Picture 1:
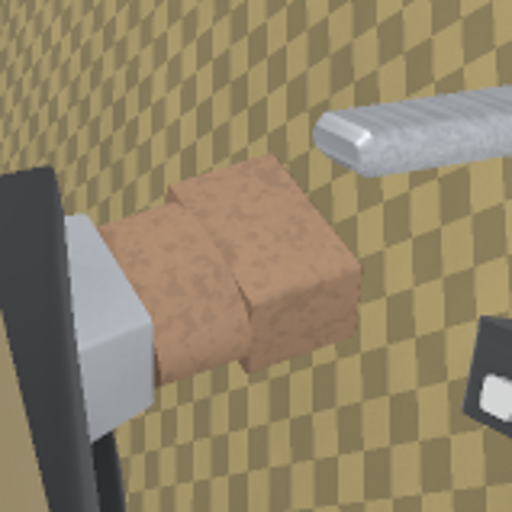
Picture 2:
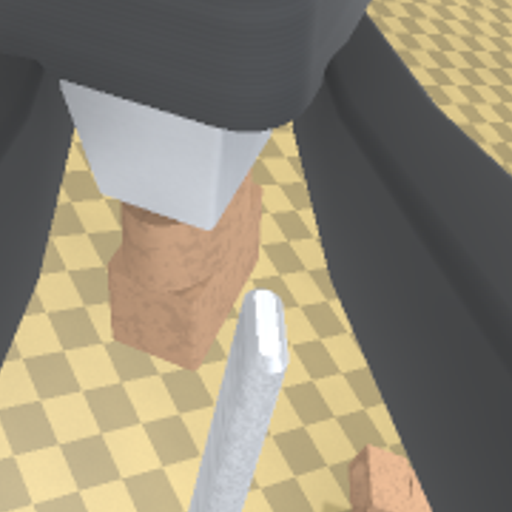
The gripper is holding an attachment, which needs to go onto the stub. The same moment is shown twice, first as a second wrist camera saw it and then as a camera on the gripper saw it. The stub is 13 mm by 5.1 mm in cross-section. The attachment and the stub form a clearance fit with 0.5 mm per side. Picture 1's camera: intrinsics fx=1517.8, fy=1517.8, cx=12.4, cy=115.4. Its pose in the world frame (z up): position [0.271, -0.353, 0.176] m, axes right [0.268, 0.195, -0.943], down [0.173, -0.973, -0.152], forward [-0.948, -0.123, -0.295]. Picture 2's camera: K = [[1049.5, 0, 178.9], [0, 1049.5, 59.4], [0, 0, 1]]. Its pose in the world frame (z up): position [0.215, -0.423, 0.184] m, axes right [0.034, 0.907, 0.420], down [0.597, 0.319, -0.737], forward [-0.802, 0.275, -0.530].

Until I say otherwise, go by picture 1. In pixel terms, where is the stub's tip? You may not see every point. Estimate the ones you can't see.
(335, 145)

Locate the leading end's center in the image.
(312, 242)

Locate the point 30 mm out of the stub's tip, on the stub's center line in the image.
(57, 188)

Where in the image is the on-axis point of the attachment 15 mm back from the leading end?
(182, 286)

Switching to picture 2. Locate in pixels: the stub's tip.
(267, 322)

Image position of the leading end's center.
(188, 297)

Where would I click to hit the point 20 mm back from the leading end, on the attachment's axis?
(187, 175)

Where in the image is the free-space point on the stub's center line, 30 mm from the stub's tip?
(321, 132)

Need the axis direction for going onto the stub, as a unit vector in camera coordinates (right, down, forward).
[-0.14, 0.80, 0.58]

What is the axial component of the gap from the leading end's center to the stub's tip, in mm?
2.8

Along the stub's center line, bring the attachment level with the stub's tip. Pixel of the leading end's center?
(184, 312)

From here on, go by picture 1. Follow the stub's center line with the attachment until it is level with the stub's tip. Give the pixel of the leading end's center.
(336, 237)

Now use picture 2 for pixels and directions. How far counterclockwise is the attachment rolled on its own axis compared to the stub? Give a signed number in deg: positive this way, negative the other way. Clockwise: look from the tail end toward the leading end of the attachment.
-26

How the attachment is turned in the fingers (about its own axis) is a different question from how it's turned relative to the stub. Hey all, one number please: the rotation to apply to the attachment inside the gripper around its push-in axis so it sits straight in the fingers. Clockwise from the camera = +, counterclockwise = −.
-26°

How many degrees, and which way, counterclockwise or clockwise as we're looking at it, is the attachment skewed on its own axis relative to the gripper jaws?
26 degrees clockwise

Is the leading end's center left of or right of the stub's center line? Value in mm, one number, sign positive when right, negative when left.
-9.9

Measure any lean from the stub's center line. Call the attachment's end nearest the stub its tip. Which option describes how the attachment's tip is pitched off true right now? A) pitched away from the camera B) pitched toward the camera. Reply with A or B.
A

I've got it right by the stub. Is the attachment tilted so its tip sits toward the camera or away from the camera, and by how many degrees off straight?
Tip away from the camera, 4°

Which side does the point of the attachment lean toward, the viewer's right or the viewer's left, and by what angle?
The viewer's right, 8°

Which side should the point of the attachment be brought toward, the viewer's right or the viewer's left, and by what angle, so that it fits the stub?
The viewer's left, 8°

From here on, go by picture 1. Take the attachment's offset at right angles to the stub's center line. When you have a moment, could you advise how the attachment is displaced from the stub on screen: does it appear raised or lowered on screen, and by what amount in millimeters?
Lowered, 9.4 mm

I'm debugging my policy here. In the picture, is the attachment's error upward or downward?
Downward
